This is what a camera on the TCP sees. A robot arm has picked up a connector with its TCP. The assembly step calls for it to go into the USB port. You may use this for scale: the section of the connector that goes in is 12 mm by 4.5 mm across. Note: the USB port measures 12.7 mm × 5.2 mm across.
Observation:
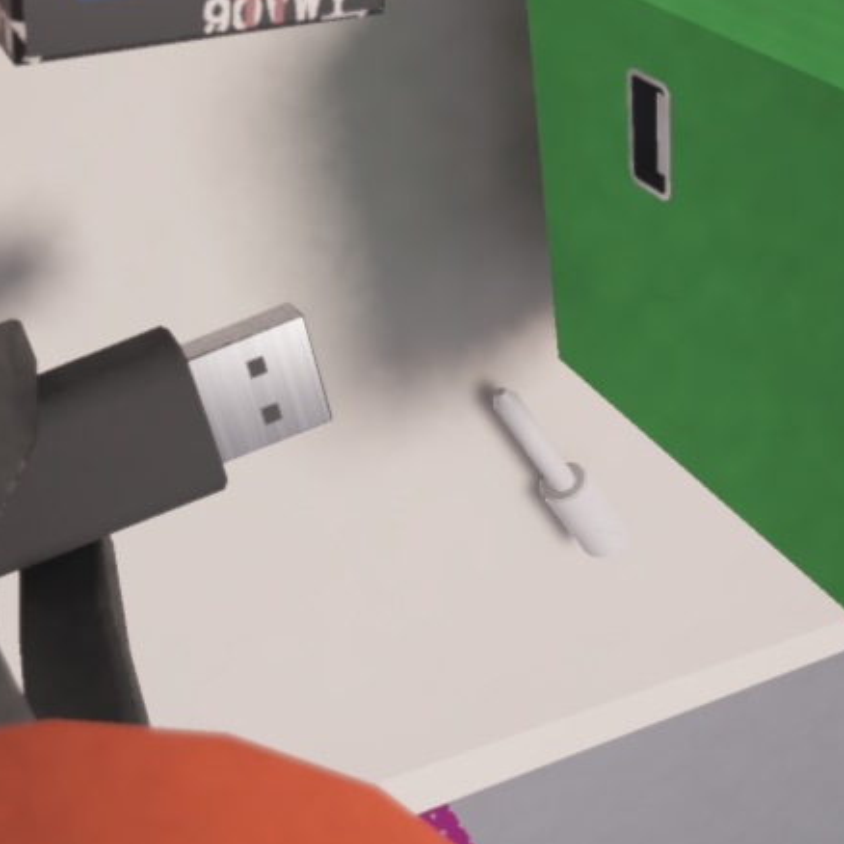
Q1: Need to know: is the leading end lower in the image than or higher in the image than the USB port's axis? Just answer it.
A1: Lower
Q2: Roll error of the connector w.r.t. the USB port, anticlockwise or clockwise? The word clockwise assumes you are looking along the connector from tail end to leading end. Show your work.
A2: Across its leading end, its midline runs from (296, 306) to (326, 412)
Matched to the USB port, that would run from (301, 313) to (321, 405)
So it's rolled about 15° anticlockwise
=> Anticlockwise
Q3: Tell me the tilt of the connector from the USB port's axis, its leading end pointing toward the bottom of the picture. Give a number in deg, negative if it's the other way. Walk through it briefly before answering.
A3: Leading end at (311, 361)
30 mm back along its center line: (29, 472)
If it were straight, that would be at (38, 493)
The difference has a component of 22.9 px toward the top of the picture
At about 10.07 px/mm, that's 22.9 / 10.07 = 2.3 mm
Its tail end leans asin(2.3 / 30) = 4° that way, so its leading end points toward the bottom of the picture
=> +4
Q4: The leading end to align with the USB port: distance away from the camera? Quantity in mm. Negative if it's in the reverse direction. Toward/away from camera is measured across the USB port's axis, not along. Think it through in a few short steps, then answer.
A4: Leading end at (311, 361), USB port at (649, 135)
Gap along the axis ≈ 43.5 mm
Pushed straight in, it lands at (713, 166)
Its miss has a component of 45.1 px nearer to the camera
Scale that way ≈ 5.7 px/mm
Offset = 45.1 / 5.7 = 7.9 mm
=> +7.9
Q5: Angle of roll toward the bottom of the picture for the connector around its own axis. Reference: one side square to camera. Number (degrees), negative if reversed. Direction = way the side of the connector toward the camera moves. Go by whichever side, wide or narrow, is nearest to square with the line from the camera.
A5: +26
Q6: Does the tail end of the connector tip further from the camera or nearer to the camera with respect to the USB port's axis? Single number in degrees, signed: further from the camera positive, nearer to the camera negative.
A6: +1
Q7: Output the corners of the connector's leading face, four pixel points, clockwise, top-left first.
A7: (289, 300), (303, 314), (334, 421), (319, 404)
